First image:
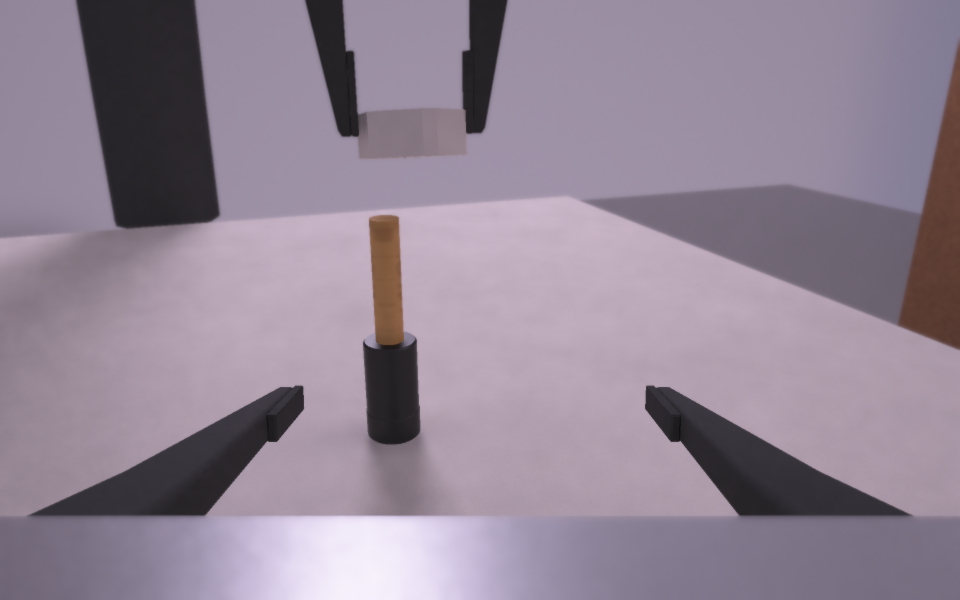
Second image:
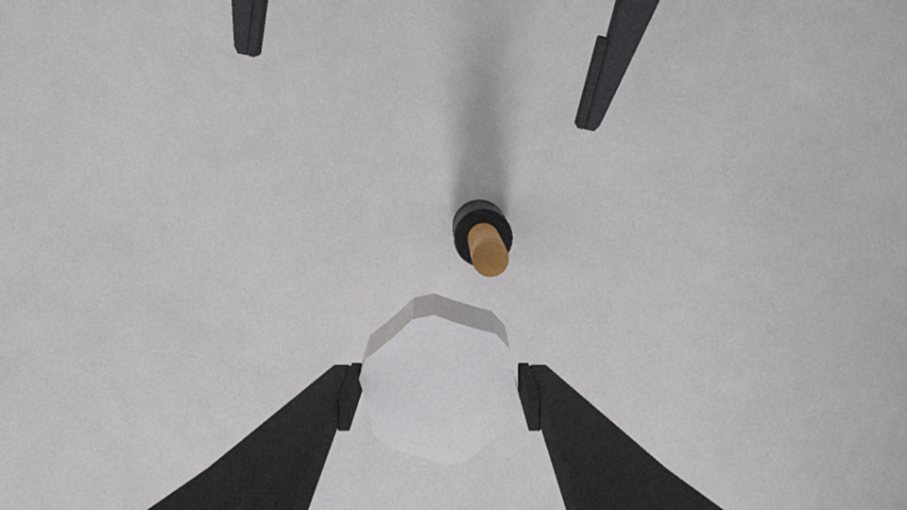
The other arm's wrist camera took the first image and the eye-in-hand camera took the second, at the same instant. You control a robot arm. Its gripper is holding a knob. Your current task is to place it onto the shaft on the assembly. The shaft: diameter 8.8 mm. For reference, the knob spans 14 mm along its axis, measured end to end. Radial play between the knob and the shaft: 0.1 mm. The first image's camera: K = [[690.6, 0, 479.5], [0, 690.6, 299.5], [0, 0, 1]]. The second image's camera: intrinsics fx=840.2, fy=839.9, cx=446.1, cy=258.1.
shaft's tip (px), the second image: (490, 258)

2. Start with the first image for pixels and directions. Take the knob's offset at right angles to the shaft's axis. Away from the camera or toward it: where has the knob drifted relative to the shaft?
Away from it

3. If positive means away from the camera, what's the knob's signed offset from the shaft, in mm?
+23 mm
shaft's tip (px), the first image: (383, 218)
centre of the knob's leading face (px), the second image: (440, 365)
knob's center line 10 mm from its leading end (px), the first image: (411, 125)
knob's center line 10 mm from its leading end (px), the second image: (440, 384)
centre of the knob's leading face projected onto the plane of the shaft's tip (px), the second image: (440, 349)
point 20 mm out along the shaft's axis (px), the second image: (495, 272)
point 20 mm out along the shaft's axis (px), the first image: (380, 148)

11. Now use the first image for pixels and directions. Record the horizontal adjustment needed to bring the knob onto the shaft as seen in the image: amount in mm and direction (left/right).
10 mm left

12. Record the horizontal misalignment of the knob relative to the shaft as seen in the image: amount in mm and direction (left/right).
10 mm right
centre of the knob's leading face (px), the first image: (413, 157)
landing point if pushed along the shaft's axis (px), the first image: (414, 201)

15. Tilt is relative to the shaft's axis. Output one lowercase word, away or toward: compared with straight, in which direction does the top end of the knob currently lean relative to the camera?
away
